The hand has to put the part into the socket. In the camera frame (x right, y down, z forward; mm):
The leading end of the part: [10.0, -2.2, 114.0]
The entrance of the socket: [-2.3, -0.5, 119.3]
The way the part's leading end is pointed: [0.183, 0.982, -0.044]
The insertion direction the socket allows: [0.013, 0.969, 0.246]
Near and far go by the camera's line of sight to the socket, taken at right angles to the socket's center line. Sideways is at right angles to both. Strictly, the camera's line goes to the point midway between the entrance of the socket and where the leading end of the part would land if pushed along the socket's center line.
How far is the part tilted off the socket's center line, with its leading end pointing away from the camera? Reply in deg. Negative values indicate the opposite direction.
-16.5

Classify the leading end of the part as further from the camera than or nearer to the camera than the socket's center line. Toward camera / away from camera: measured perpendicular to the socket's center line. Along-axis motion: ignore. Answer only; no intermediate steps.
nearer

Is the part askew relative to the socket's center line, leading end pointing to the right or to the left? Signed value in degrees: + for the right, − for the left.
10.3

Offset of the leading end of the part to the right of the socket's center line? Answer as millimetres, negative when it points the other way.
12.5
